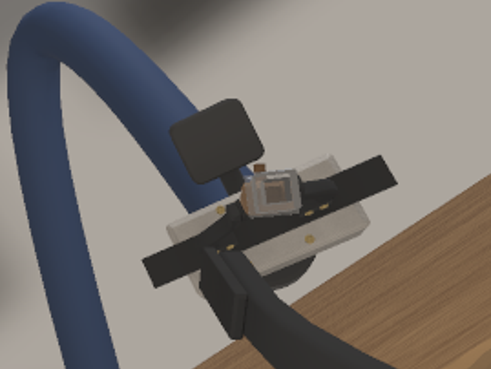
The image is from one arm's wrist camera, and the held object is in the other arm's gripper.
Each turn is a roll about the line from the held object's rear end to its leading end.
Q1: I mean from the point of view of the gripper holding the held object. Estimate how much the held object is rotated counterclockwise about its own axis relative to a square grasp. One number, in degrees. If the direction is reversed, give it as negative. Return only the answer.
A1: 18.8
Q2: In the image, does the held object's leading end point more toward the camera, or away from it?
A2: toward
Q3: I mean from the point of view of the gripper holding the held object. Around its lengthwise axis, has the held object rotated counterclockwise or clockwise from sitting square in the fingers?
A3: counterclockwise
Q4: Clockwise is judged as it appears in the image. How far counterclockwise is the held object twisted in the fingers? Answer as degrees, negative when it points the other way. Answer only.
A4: -18.8
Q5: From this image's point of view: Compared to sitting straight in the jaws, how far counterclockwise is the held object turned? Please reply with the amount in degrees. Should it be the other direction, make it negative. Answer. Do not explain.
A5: -18.8
